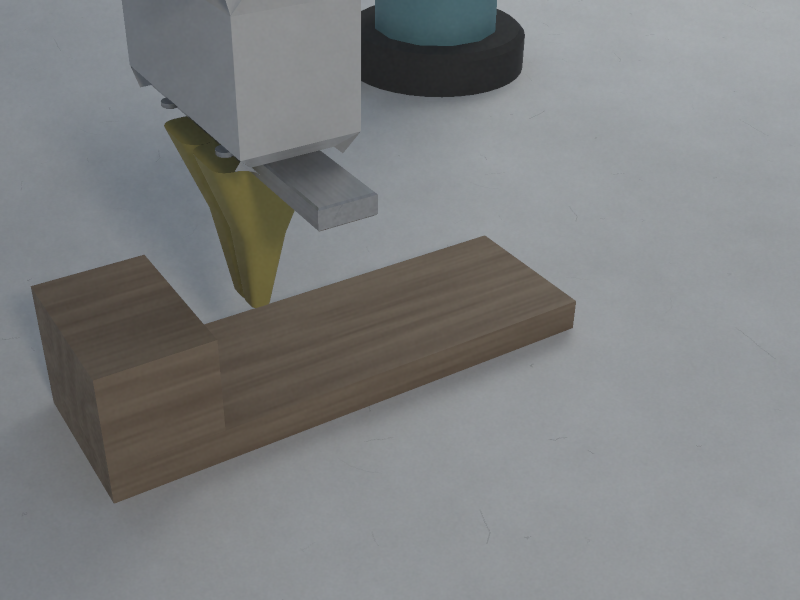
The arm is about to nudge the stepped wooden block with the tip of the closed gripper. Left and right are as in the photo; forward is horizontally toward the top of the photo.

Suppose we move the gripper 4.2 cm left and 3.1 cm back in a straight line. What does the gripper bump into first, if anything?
The stepped wooden block
